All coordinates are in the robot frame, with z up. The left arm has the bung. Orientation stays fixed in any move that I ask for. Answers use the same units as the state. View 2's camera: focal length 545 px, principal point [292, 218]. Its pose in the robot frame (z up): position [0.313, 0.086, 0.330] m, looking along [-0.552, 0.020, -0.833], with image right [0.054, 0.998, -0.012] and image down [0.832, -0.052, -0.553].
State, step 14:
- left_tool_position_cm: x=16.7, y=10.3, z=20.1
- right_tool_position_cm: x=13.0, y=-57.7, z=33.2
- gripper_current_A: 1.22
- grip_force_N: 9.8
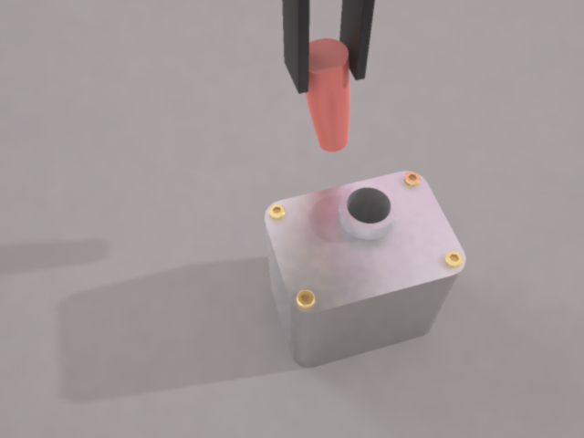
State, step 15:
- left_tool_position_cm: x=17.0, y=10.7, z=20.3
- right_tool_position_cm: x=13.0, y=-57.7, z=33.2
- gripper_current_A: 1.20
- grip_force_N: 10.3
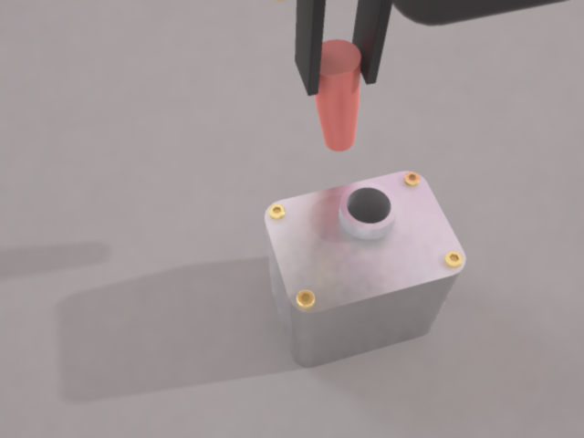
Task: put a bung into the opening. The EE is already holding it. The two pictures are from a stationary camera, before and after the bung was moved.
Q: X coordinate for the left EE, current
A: 17.0
